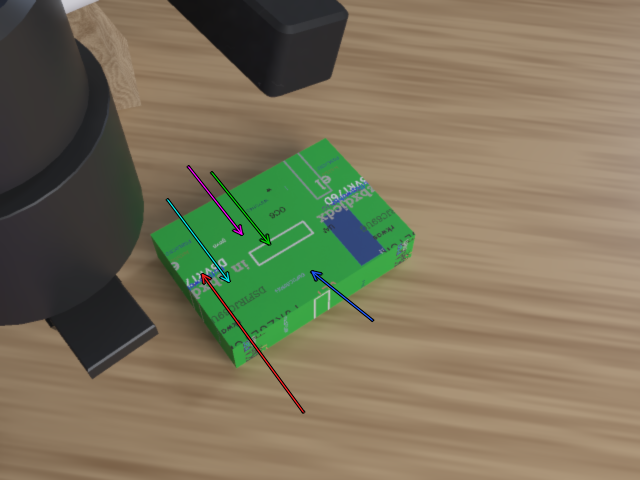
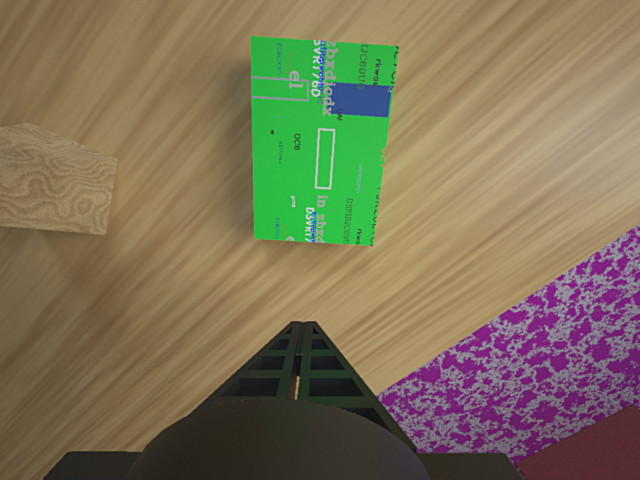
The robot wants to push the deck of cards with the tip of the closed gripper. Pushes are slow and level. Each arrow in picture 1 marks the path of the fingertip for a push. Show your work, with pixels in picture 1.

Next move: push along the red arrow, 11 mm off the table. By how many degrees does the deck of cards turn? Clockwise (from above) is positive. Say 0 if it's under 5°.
Center of mass: [283, 245]
Path: [303, 412] to [202, 274]
Looking along the push, its line passes 37 mm left of the center of mass.
Pushing on the left turns it clockwise.
Answer: 40
